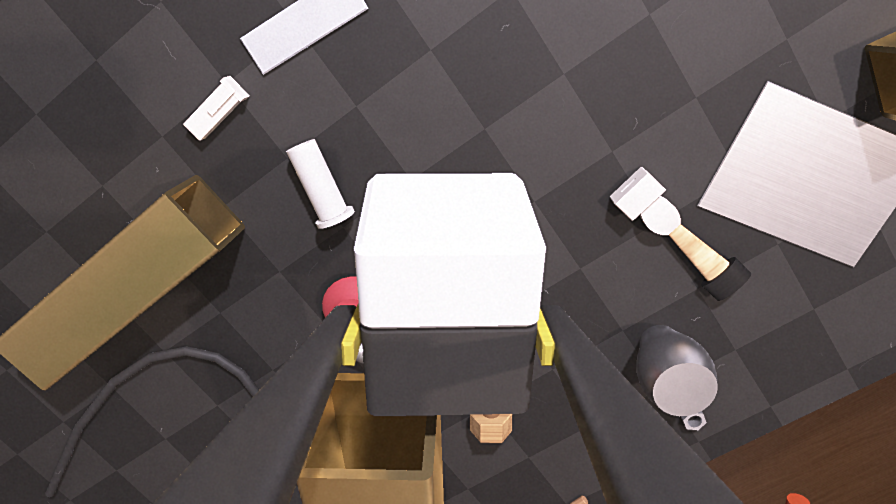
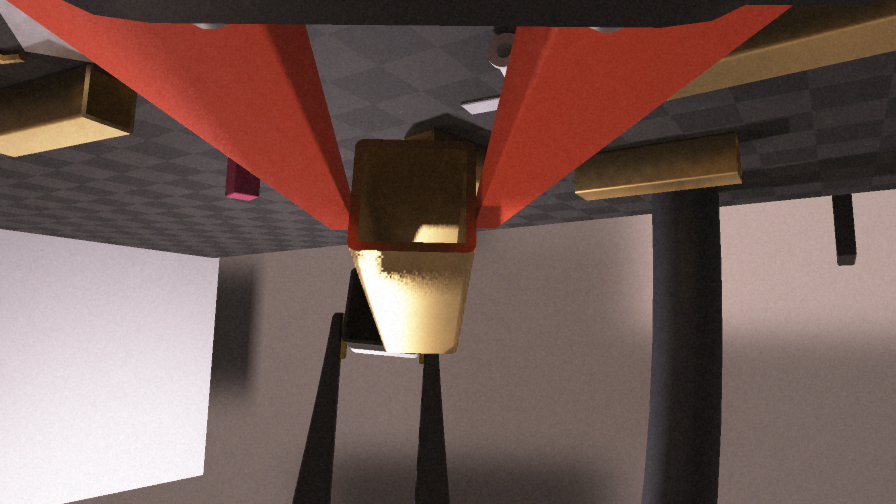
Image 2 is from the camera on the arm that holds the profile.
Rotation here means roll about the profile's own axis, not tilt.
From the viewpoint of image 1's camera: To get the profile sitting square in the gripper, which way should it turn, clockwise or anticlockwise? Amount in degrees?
clockwise, 3 degrees
